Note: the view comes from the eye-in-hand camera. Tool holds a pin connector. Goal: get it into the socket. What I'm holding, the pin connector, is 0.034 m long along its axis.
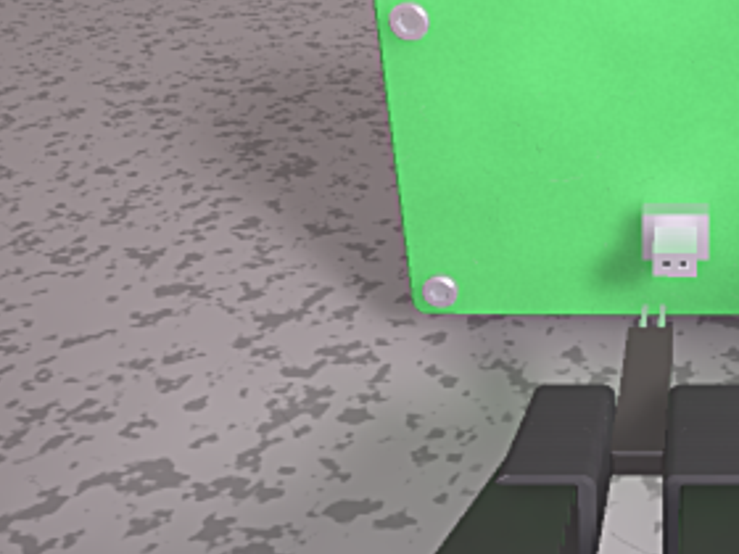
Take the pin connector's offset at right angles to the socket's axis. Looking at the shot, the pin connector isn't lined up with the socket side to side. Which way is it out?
Left
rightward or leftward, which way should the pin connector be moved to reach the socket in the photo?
rightward
